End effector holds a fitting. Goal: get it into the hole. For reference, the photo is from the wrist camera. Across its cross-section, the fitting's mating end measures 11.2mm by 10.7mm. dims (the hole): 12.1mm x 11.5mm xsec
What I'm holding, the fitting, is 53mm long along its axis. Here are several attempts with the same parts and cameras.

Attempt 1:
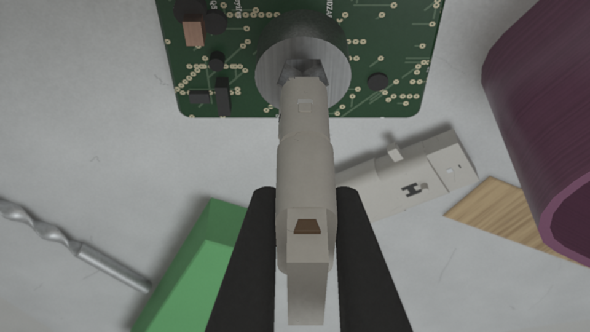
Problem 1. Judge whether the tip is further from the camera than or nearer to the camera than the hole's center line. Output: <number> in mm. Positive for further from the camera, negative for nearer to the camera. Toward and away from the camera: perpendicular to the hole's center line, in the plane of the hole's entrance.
0.0
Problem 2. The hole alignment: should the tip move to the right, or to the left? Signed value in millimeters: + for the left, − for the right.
0.0
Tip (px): [303, 92]

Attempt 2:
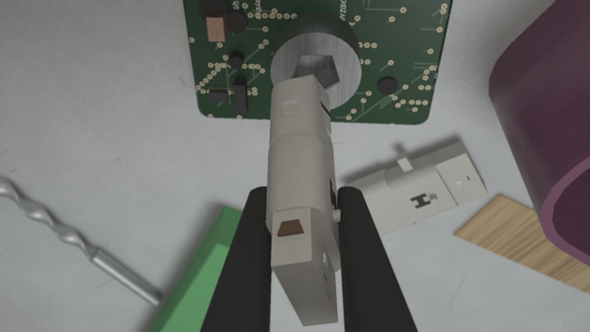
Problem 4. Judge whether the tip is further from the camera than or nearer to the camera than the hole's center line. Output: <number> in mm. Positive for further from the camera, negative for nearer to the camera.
-2.7
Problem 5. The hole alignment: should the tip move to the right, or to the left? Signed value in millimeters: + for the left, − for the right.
-2.7
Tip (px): [303, 92]

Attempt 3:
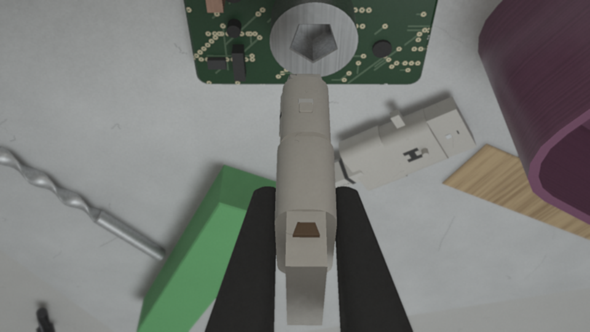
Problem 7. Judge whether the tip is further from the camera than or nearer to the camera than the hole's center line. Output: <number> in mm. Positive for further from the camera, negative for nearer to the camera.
-2.0
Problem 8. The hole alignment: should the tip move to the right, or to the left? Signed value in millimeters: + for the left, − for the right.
-2.5
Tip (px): [304, 89]

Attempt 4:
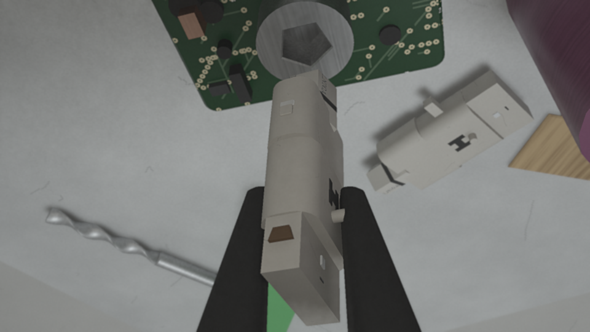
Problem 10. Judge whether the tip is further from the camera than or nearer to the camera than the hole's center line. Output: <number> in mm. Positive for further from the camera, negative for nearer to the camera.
4.8
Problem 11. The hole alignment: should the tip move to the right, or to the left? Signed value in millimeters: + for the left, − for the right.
1.2
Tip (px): [311, 87]

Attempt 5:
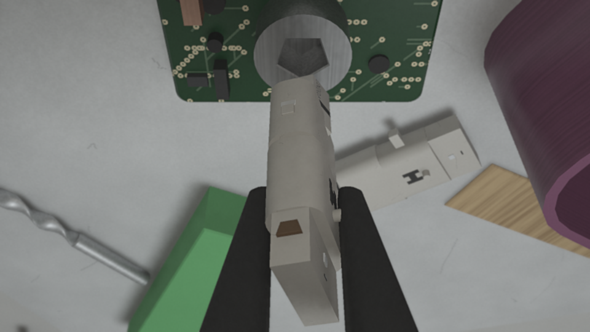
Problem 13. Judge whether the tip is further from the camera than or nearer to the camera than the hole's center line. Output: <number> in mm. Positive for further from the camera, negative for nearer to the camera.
4.6
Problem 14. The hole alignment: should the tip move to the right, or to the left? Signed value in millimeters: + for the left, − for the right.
0.0
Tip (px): [303, 92]

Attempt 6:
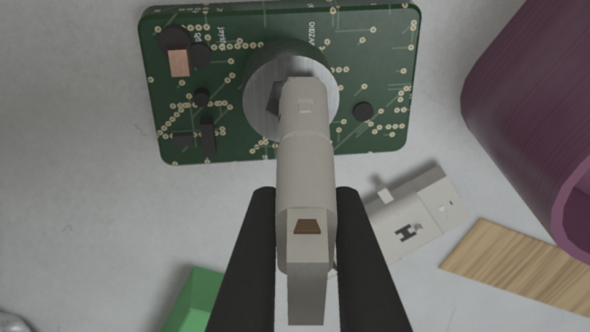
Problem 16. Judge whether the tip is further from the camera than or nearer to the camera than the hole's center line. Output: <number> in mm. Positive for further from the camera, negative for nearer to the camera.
-2.4
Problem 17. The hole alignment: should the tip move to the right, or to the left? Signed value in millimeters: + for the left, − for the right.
3.2
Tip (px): [303, 92]

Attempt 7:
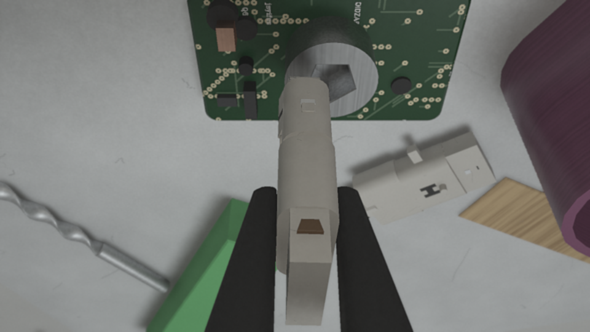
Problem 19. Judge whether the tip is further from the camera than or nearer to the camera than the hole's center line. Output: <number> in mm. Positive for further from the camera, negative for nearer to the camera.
-3.6
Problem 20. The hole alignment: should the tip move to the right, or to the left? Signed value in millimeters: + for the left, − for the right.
-6.8
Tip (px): [303, 92]

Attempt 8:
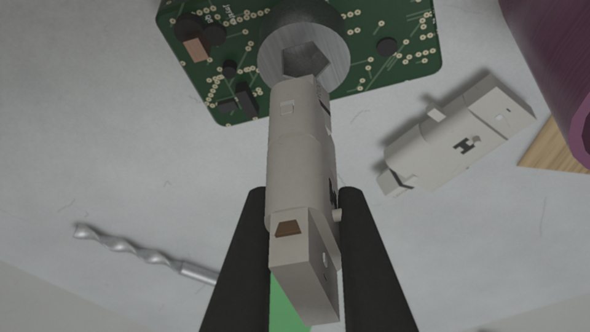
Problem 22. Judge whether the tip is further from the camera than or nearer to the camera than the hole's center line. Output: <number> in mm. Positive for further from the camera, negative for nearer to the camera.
0.0
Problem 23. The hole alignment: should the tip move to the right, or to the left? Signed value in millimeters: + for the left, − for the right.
-0.1
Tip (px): [303, 92]
